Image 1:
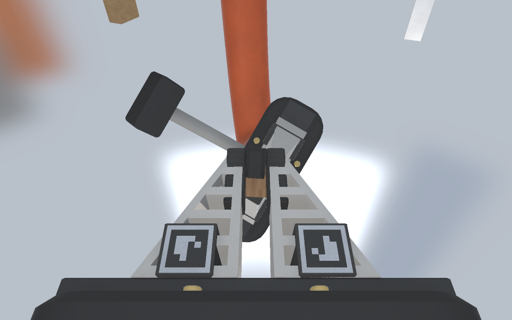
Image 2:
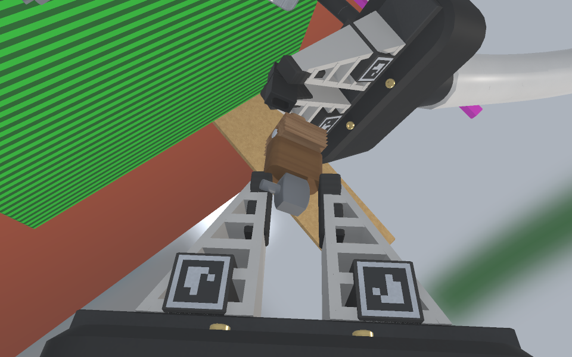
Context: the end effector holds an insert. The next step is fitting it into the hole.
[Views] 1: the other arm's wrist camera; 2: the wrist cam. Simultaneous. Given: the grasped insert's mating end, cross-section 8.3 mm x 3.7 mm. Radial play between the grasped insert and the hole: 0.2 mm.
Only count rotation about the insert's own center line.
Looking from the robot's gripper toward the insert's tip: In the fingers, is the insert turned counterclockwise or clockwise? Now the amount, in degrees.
28° clockwise
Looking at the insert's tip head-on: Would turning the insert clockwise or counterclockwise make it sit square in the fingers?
Clockwise
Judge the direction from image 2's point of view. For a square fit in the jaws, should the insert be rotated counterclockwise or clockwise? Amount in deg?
28° counterclockwise
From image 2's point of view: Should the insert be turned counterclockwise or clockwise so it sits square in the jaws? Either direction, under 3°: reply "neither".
Counterclockwise
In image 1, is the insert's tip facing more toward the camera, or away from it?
Toward
